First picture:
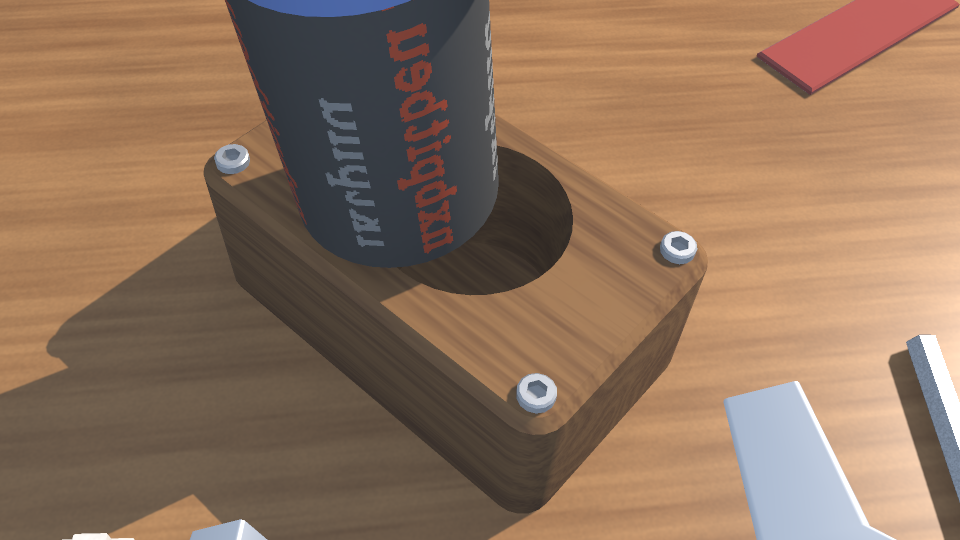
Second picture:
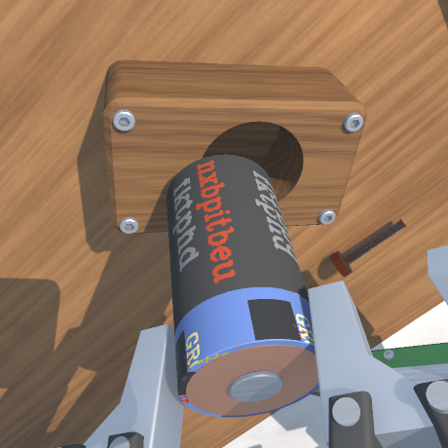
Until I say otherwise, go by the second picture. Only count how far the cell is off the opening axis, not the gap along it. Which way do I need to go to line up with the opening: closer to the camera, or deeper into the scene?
Closer to the camera.
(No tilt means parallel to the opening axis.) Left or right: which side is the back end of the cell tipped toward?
Left
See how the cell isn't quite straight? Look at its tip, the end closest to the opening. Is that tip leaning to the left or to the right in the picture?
Right
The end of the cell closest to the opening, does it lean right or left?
It leans right.
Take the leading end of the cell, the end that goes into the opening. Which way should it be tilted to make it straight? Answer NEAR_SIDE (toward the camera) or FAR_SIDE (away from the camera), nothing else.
FAR_SIDE
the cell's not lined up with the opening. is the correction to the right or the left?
to the right
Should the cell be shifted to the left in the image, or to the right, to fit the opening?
It should be shifted to the right.
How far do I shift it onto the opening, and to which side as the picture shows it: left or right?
12 mm to the right
